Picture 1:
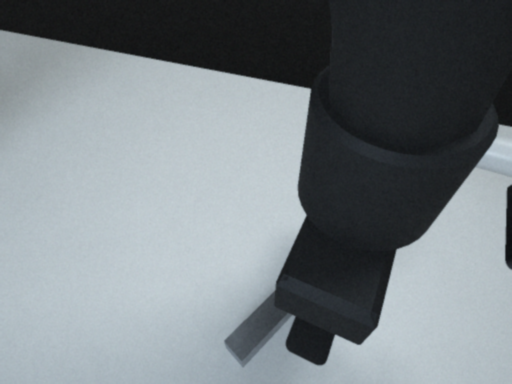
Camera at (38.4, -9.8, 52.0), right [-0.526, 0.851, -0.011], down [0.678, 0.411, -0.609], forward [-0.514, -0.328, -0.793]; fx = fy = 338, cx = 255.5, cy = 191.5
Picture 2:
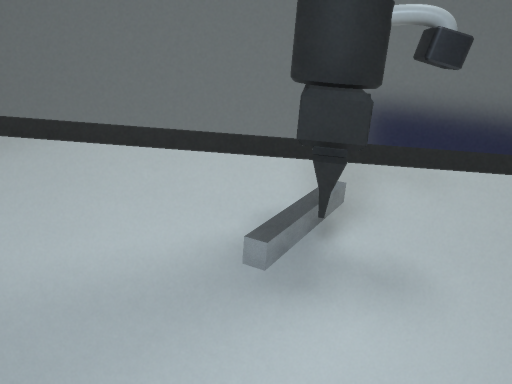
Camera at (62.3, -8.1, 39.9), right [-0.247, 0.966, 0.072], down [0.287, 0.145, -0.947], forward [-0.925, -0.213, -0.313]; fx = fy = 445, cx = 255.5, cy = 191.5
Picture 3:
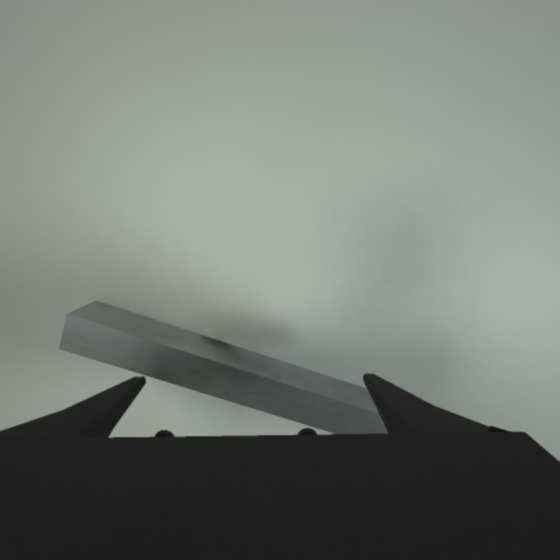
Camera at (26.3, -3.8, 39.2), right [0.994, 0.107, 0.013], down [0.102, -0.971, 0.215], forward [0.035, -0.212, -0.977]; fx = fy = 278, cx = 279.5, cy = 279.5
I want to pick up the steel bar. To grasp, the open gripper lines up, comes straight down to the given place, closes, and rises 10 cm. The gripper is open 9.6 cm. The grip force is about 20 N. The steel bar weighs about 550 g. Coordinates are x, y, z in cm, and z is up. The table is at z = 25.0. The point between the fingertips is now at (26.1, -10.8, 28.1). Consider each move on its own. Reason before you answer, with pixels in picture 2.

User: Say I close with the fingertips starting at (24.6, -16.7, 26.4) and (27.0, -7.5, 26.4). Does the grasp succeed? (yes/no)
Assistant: Open fingertips: (256, 199) and (357, 225)
Their height above the table: 1.4 cm
Way in: clear.
The fingers overlap it by 0.7 cm from their tips.
Width at the pads: 1.7 cm
Once gripped, the pads press on it head-on.
Weight: about 550 g
Center of mass: (303, 215), 0.1 cm horizontally from the middle of where it's gripped
The pads can hold that.
Answer: yes

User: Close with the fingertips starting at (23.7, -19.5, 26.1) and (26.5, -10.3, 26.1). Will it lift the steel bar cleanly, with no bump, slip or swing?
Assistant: Open fingertips: (230, 195) and (323, 220)
Their height above the table: 1.1 cm
Way in: clear.
The fingers overlap it by 1.0 cm from their tips.
Width at the pads: 1.8 cm
Once gripped, the pads press on it head-on.
Weight: about 550 g
Center of mass: (303, 215), 0.1 cm horizontally from the middle of where it's gripped
The pads can hold that.
Answer: Yes.

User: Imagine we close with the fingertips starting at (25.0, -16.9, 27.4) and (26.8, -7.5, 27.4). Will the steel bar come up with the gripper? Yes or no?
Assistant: Open fingertips: (254, 190) and (359, 213)
Their height above the table: 2.4 cm
Way in: clear.
Between the pads: nothing. They close 0.3 cm short of it.
Answer: No
